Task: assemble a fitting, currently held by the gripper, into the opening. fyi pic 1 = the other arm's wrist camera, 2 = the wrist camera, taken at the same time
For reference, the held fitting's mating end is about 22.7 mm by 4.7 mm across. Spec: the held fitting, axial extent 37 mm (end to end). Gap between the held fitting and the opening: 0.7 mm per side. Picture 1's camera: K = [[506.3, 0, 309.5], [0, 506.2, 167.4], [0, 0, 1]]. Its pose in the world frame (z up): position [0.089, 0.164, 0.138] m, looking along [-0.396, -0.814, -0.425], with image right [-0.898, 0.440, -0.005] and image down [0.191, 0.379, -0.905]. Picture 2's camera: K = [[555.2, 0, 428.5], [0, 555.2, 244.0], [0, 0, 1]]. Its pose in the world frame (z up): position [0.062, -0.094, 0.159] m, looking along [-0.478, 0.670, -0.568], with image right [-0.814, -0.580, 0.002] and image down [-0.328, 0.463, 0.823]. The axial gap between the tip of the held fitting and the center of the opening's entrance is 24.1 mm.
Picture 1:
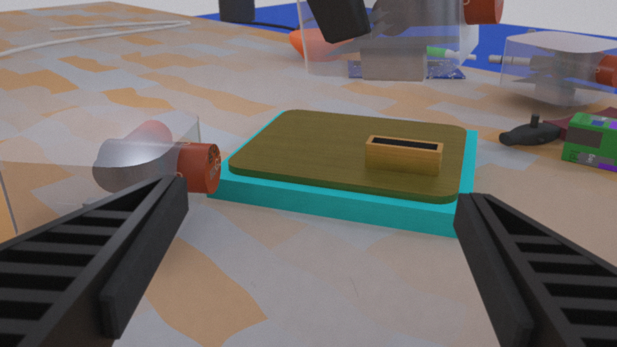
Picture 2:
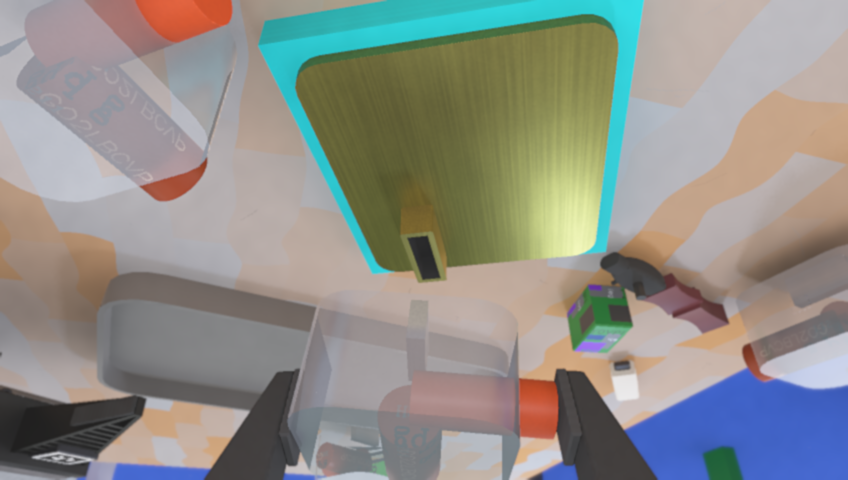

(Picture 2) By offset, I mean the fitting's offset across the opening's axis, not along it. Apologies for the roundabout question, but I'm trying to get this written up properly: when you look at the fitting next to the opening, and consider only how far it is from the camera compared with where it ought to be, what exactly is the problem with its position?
It's too close to the camera
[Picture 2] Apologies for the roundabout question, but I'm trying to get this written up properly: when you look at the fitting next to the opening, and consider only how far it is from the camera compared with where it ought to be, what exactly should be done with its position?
Move it farther from the camera
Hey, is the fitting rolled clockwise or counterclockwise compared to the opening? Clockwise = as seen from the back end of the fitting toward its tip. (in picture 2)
clockwise
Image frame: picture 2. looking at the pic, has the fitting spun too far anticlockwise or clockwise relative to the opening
clockwise
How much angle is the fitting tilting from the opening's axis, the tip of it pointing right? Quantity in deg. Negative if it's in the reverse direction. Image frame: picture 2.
5
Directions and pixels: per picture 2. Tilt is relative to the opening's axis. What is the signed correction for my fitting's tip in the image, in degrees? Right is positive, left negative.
-5°
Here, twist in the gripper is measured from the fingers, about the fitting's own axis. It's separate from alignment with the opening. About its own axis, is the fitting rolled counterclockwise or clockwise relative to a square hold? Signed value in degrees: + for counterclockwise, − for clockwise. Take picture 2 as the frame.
0
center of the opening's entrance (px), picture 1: (404, 143)
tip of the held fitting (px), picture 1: (394, 79)
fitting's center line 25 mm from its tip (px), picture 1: (389, 6)
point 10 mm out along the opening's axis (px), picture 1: (406, 118)
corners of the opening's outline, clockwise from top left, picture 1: (374, 136), (438, 144), (436, 150), (370, 142)
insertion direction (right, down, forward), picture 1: [0.01, 0.91, 0.42]
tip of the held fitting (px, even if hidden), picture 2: (420, 322)
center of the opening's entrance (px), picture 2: (424, 259)
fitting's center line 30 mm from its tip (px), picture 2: (408, 429)
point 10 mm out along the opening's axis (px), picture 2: (424, 287)
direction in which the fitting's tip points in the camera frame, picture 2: [0.09, -0.76, 0.65]
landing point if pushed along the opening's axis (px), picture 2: (421, 249)
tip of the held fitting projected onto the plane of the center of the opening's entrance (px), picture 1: (390, 141)
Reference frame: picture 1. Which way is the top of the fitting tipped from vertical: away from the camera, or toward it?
toward
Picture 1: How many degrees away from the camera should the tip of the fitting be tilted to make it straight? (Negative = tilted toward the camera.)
-3°
